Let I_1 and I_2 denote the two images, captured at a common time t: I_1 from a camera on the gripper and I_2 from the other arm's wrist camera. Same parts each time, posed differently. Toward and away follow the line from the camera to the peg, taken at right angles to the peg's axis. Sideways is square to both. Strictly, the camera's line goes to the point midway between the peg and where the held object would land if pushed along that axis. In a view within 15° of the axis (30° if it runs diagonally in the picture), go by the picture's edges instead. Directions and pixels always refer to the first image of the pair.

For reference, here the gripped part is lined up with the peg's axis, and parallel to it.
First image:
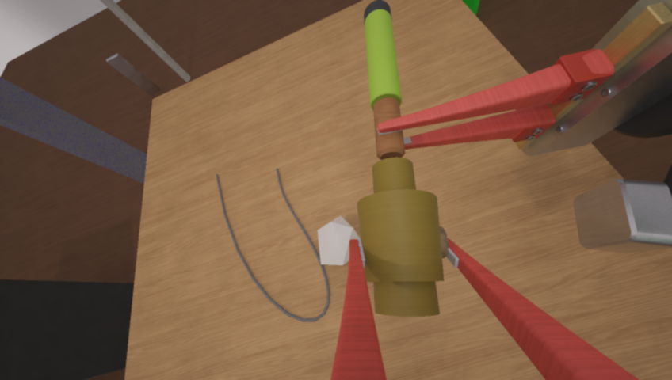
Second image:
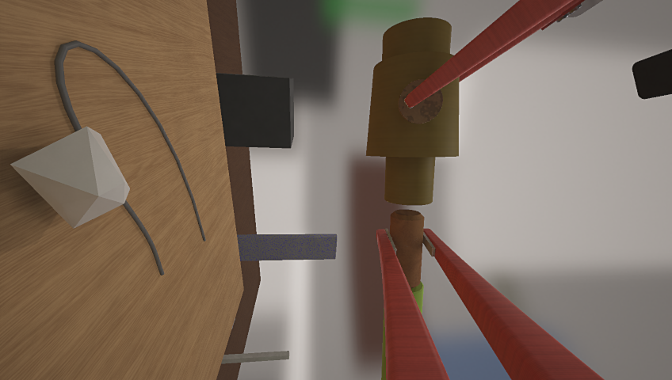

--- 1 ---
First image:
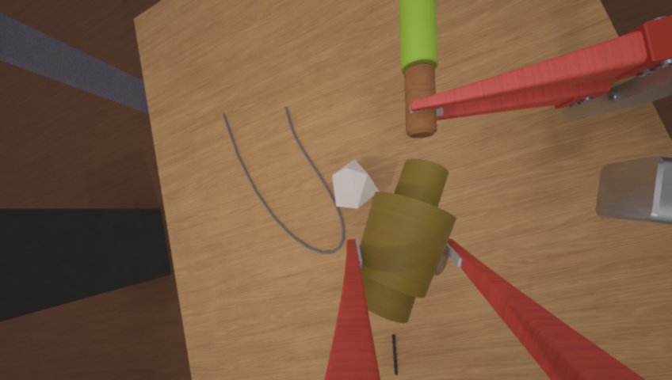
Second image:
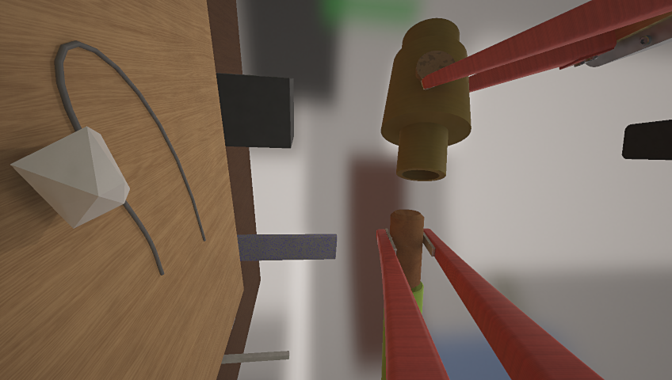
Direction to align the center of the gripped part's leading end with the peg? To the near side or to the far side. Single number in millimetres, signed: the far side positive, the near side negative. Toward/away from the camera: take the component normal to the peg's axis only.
5.1
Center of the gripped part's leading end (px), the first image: [426, 167]
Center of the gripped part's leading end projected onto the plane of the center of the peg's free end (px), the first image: [425, 132]

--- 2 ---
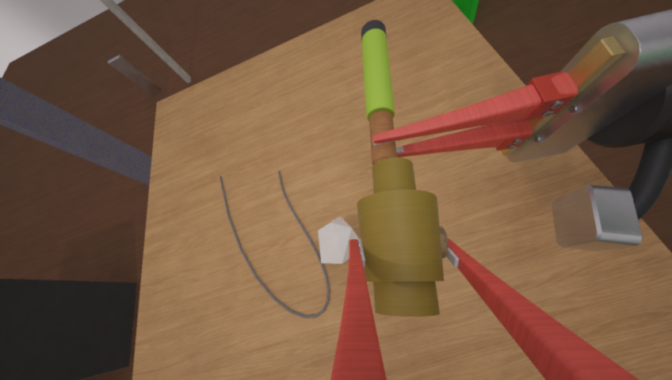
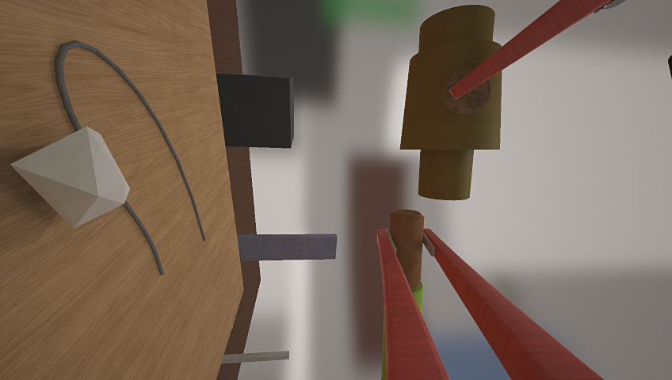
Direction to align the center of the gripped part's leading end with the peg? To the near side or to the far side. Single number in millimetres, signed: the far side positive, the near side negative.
16.5
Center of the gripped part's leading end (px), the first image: [392, 166]
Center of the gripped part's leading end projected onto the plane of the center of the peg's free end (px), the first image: [390, 152]

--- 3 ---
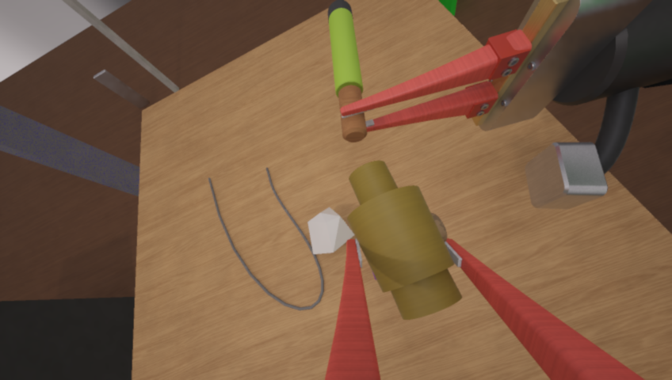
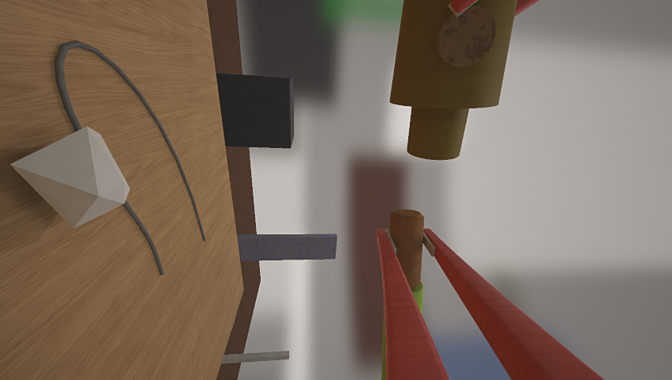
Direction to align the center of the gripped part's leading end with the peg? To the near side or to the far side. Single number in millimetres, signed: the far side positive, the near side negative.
9.4
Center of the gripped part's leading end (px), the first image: [366, 171]
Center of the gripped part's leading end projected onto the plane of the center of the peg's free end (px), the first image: [361, 128]

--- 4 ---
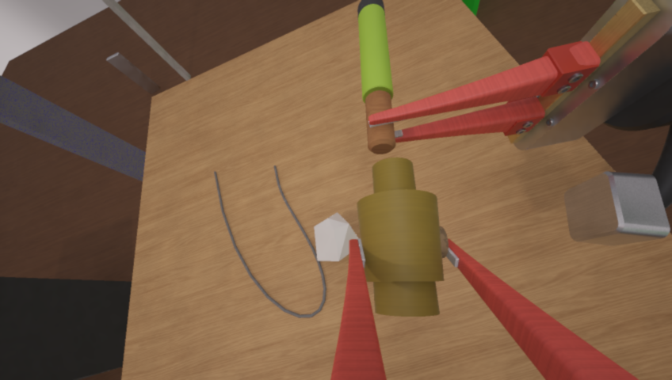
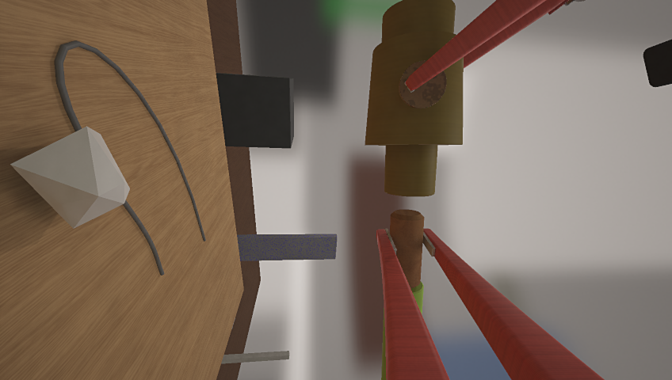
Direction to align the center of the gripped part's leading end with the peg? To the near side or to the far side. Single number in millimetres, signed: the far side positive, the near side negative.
-1.7
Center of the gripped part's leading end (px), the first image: [392, 166]
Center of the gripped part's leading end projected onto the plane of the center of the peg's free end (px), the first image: [390, 149]
